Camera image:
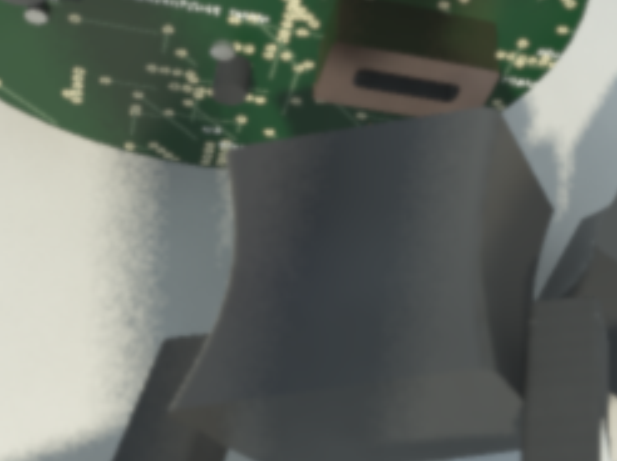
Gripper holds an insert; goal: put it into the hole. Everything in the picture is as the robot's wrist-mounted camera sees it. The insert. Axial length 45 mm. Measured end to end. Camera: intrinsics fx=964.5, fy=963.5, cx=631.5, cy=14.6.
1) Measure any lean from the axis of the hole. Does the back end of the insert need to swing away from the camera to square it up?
No
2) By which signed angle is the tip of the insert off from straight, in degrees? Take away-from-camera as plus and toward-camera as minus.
-4°
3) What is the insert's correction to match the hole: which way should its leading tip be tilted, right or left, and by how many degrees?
Left, 3 degrees
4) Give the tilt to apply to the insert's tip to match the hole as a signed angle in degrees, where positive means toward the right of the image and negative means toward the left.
-3°
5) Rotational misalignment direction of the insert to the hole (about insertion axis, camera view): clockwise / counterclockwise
counterclockwise
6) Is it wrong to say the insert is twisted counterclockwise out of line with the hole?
No
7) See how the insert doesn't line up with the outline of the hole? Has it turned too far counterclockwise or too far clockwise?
counterclockwise
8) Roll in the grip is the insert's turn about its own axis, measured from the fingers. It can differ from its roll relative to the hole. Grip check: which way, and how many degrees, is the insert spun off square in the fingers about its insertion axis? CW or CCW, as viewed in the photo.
CCW 6°
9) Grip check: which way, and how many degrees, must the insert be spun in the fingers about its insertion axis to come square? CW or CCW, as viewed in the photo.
CW 6°
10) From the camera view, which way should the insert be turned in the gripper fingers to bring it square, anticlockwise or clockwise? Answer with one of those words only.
clockwise
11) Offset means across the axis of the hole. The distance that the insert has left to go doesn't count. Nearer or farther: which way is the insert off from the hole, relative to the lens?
Nearer
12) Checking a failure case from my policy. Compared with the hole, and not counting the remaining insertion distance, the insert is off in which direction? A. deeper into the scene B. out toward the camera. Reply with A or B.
B
